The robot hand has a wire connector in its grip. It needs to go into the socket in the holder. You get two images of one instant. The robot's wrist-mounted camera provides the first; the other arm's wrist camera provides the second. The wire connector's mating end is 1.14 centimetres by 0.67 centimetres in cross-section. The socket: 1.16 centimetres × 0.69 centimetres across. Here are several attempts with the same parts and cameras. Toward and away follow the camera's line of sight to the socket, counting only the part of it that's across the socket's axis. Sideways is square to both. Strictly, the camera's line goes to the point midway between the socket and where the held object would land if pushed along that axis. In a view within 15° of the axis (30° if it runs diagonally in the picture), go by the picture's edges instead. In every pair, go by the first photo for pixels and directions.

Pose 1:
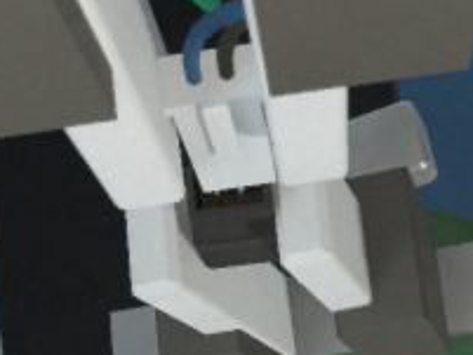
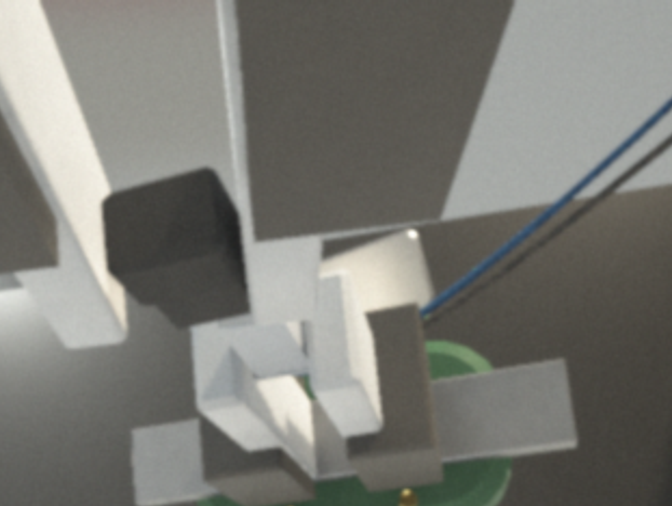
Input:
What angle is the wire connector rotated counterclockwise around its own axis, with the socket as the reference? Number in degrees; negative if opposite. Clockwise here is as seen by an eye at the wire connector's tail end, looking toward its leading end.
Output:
2
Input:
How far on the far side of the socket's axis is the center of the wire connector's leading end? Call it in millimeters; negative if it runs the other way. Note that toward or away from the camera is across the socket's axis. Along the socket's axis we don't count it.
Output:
-2.2
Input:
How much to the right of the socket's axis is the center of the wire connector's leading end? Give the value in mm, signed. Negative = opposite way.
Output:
2.5
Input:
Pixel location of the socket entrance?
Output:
(227, 187)

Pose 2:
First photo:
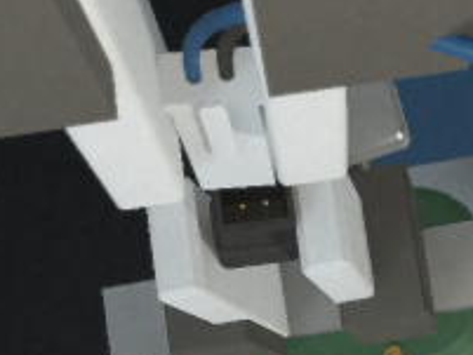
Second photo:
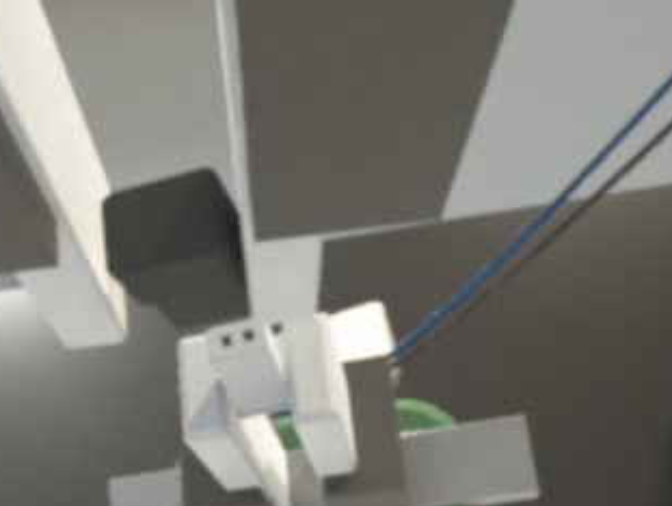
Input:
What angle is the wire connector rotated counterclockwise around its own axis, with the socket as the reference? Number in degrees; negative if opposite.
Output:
-4
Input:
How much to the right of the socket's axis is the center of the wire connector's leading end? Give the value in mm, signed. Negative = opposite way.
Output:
-1.9
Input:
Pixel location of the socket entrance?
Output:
(254, 202)

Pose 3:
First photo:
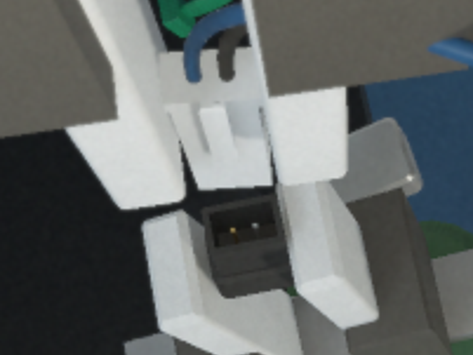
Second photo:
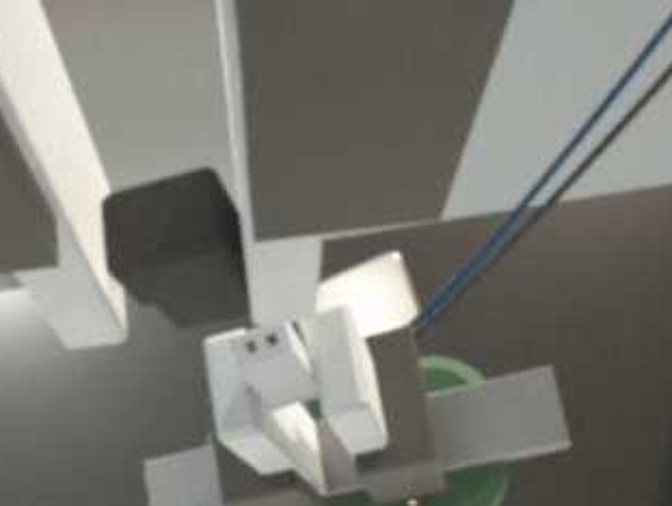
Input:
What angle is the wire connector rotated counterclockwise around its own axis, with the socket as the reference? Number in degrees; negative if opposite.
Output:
-8
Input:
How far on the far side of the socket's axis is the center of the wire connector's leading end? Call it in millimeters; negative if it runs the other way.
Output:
0.2
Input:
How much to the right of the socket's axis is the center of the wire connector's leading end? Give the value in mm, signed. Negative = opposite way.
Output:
1.6
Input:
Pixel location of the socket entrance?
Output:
(243, 224)

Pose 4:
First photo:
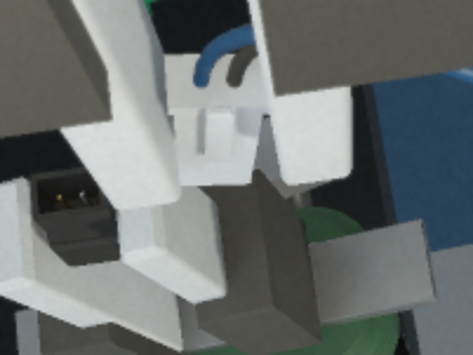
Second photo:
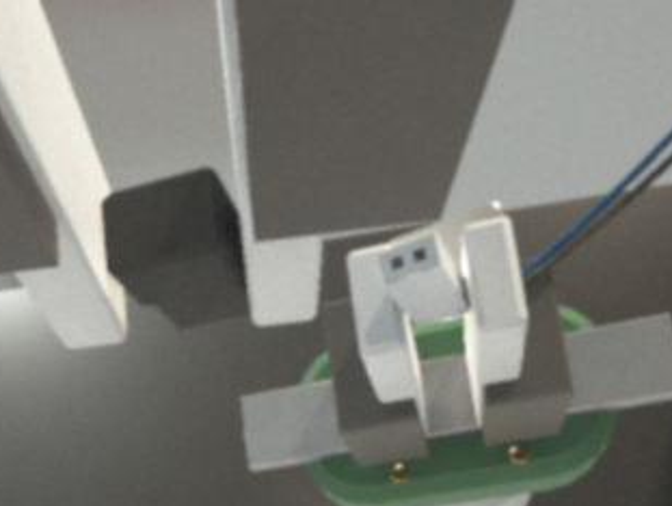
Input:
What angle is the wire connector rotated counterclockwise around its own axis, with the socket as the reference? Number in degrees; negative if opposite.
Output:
-3
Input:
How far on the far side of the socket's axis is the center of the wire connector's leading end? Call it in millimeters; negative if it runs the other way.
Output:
-22.0
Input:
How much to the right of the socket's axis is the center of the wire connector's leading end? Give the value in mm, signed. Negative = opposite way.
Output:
23.5
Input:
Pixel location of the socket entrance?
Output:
(68, 192)
